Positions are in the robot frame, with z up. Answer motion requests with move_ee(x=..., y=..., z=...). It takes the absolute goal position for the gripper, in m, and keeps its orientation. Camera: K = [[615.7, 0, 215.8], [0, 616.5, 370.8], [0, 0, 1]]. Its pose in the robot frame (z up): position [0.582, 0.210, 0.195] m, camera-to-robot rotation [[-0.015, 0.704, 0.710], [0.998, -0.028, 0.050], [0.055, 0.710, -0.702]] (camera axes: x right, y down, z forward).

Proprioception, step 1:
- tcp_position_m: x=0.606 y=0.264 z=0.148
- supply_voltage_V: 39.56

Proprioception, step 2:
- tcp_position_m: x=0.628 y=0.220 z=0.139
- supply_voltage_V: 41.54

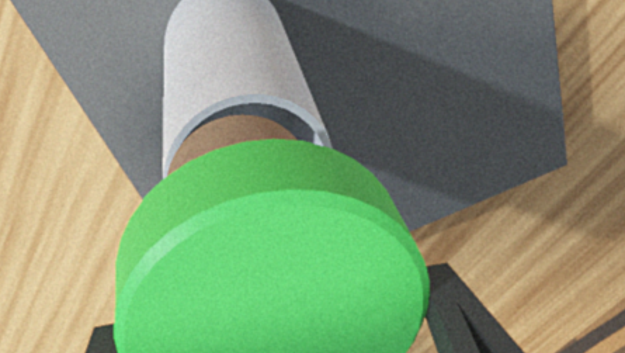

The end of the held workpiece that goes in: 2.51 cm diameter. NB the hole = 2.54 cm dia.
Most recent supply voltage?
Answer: 41.54 V
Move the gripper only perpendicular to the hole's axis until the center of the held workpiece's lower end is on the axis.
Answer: move_ee(x=0.632, y=0.223, z=0.139)
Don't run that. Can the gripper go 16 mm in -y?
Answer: move_ee(x=0.628, y=0.204, z=0.139)
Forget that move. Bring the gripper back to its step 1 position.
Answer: move_ee(x=0.606, y=0.264, z=0.148)
